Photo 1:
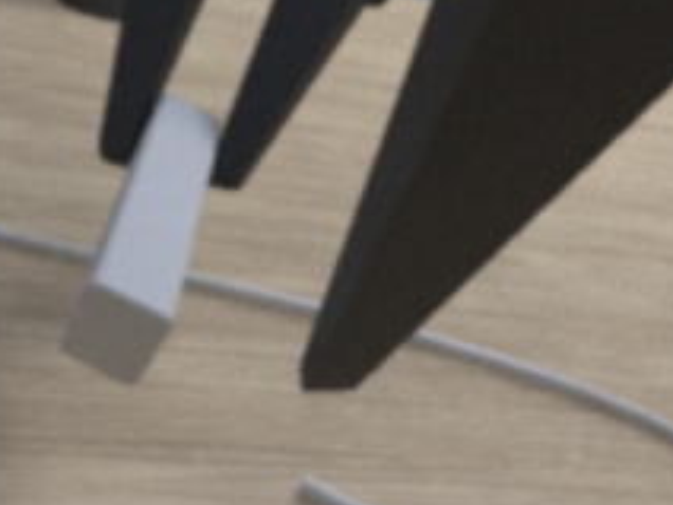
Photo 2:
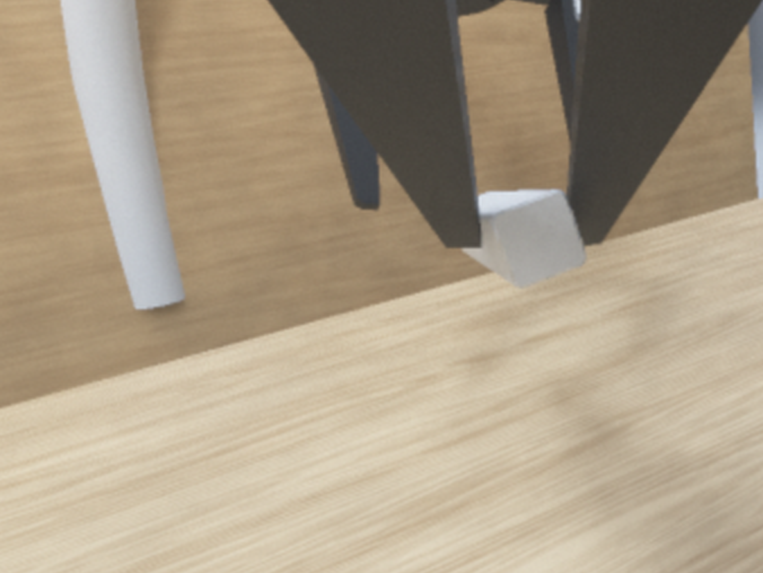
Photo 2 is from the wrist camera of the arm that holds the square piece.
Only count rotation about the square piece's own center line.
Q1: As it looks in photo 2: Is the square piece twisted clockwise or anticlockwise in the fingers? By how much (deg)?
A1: Anticlockwise, 19°
